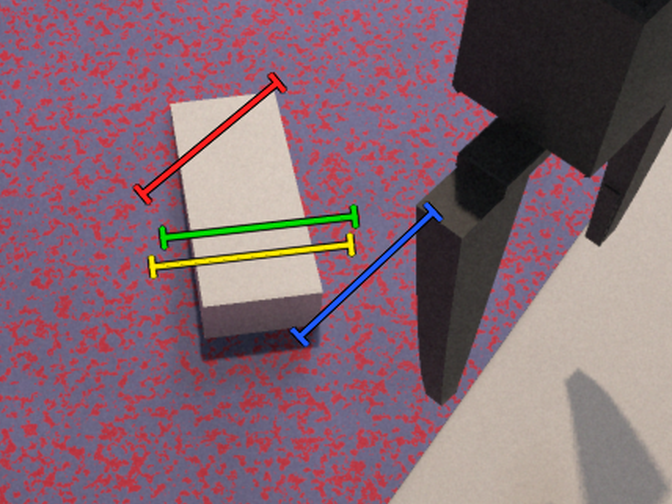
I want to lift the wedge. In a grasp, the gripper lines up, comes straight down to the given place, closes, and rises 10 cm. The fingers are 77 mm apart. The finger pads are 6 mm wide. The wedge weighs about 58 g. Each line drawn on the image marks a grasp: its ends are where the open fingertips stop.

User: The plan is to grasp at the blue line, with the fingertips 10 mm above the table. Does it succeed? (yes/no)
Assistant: no
